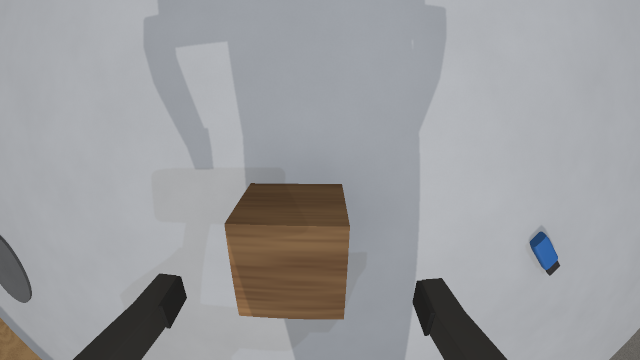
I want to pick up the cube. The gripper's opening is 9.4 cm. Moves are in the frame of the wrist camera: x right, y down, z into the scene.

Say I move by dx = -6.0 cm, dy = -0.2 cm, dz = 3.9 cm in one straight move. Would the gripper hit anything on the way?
Yes.

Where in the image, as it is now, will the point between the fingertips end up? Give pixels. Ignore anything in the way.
(191, 258)

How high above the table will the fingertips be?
2.8 cm

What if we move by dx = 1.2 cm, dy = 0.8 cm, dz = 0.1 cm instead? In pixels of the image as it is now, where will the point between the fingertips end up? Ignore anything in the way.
(325, 310)

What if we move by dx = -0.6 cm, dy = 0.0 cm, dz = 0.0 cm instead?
(281, 293)

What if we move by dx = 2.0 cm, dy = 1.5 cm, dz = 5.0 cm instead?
(340, 287)

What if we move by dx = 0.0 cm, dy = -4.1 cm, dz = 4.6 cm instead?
(302, 185)
